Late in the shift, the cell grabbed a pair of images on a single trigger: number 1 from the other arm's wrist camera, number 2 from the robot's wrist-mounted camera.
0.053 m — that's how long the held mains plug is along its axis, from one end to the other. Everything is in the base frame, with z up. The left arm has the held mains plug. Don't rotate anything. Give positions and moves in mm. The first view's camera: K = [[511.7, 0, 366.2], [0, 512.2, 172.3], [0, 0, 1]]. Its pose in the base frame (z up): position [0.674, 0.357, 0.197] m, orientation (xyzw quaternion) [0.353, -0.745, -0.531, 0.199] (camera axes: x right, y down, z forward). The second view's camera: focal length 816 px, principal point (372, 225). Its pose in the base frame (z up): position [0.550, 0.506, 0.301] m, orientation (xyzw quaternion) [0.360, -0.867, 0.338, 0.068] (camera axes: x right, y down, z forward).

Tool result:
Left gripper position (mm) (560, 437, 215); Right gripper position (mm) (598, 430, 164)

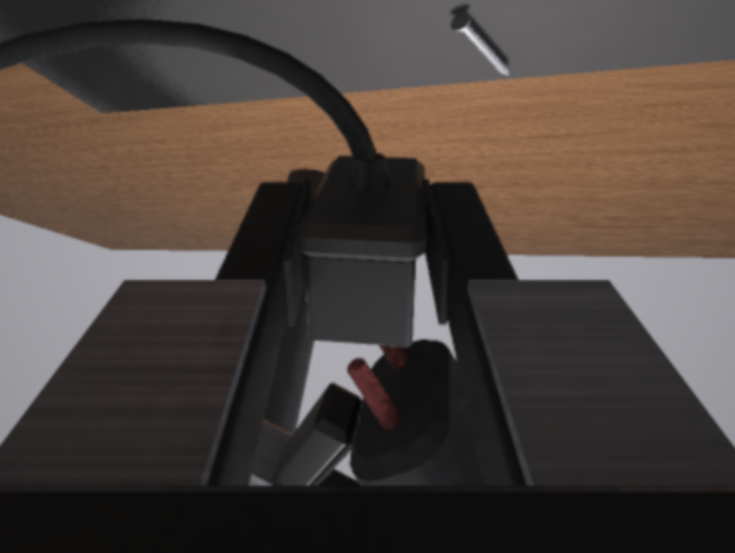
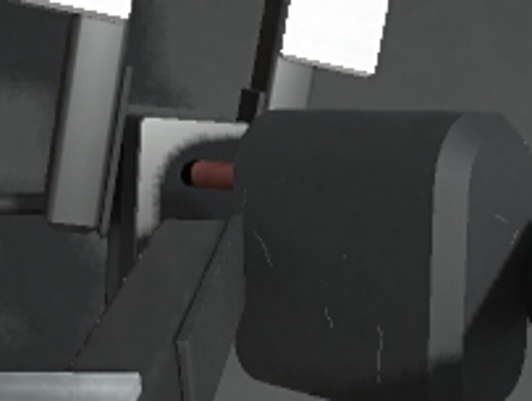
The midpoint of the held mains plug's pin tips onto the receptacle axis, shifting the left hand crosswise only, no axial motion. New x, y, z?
(558, 436, 214)
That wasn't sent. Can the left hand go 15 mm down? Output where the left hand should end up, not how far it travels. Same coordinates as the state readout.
(560, 437, 200)
